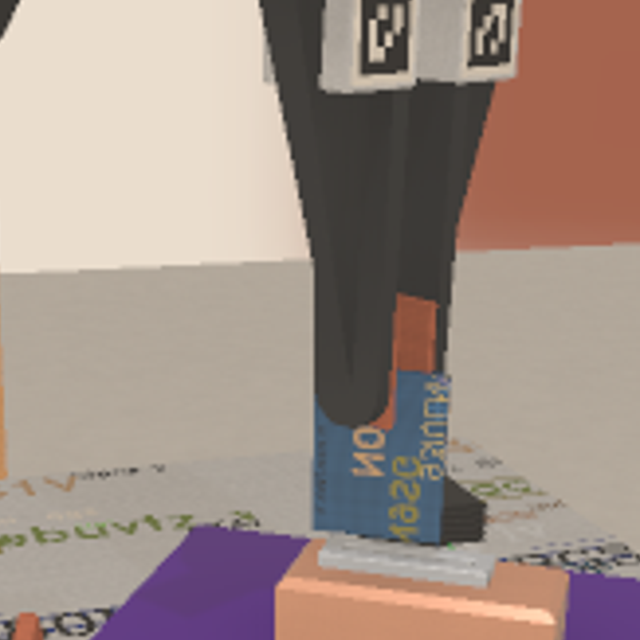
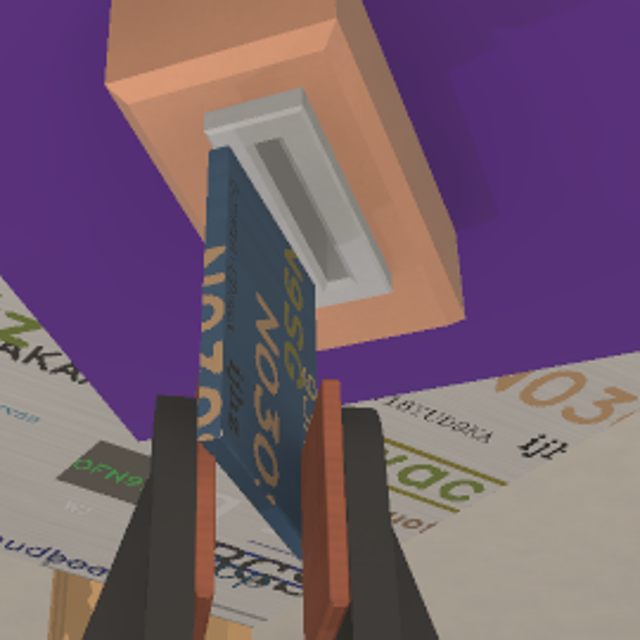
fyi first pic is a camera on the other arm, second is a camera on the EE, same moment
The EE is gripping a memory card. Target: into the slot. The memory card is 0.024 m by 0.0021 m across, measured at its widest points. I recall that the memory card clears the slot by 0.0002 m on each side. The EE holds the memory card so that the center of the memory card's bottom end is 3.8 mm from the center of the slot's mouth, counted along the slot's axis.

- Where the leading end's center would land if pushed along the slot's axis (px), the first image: [374, 554]
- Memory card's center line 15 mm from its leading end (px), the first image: [378, 459]
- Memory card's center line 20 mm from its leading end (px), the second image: [263, 388]
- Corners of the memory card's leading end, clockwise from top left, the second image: [208, 148], [229, 143], [315, 284], [296, 288]
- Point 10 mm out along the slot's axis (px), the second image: [307, 296]
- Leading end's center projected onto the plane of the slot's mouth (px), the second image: [264, 191]
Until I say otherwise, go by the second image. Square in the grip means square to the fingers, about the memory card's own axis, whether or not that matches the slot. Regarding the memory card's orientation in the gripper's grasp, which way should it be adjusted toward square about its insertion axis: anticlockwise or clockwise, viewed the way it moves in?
Clockwise
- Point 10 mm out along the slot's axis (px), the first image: [410, 503]
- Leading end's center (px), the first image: [375, 535]
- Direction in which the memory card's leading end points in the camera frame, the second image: [0.08, -0.81, 0.58]
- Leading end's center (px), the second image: [264, 220]
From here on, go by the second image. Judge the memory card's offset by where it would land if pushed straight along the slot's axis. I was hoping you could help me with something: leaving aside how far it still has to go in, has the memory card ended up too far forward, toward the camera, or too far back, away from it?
forward
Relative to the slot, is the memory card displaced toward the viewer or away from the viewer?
Toward the viewer
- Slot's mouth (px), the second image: [304, 219]
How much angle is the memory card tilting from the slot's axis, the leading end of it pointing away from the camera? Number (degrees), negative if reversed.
-0.3
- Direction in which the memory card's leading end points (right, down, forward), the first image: [-0.03, 0.92, 0.39]
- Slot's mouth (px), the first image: [407, 553]
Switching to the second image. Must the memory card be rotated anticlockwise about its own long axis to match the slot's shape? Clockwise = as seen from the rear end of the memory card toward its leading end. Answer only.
No
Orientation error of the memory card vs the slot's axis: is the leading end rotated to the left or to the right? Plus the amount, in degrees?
1.0° right
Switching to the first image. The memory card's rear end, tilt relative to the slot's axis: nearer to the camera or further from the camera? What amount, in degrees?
1.0° nearer
